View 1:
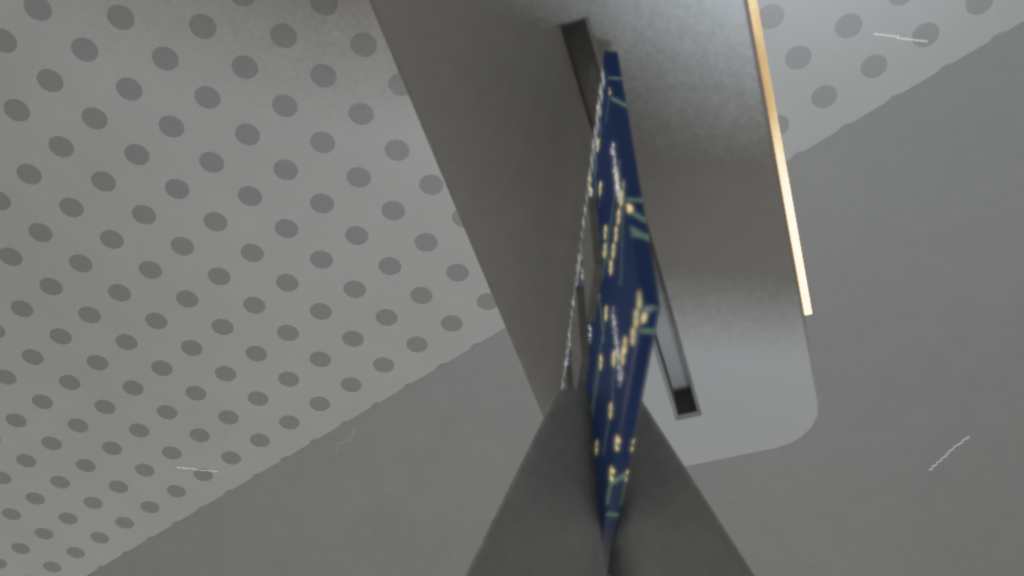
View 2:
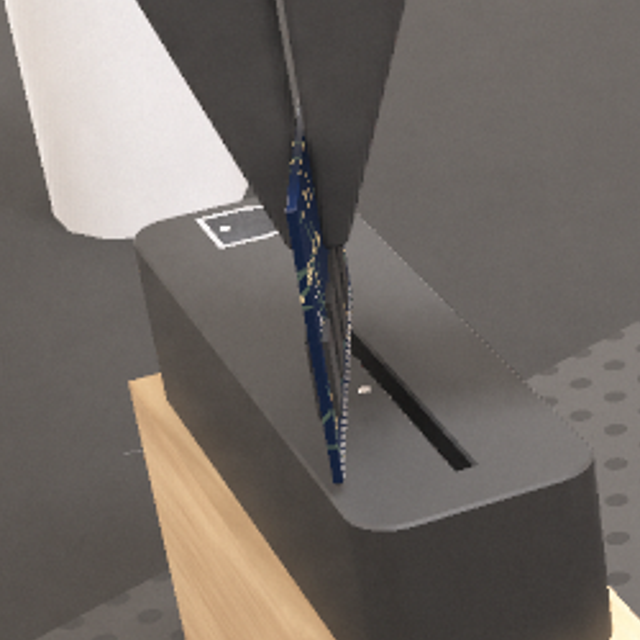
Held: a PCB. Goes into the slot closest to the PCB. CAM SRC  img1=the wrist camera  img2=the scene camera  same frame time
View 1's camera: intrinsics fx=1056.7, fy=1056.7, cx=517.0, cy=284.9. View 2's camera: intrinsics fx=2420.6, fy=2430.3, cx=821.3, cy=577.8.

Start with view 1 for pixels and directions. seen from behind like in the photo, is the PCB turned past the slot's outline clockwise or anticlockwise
clockwise
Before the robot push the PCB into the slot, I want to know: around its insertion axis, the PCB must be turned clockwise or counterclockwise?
Counterclockwise
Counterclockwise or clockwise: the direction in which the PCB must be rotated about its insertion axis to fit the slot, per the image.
counterclockwise
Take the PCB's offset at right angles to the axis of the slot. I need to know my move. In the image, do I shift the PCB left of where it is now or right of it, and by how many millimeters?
Right of it, 8 mm
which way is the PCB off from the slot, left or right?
left
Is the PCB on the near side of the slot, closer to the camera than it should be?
No
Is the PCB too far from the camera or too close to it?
Too far from the camera, by 2 mm.
